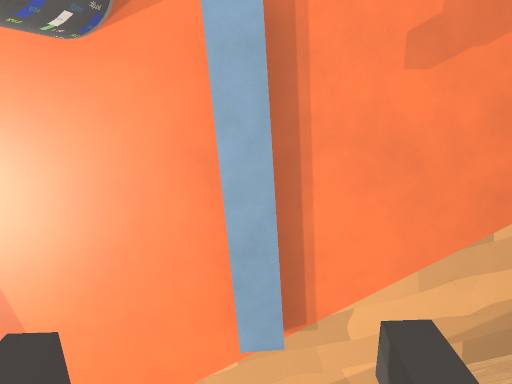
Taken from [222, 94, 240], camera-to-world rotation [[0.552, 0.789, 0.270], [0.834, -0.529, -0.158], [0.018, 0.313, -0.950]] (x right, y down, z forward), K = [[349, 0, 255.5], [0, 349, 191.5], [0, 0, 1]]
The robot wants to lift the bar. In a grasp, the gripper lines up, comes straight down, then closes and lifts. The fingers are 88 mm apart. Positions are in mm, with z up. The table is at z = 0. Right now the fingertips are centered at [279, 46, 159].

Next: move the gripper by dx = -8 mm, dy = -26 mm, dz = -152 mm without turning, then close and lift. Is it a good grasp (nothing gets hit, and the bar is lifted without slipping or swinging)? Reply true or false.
false
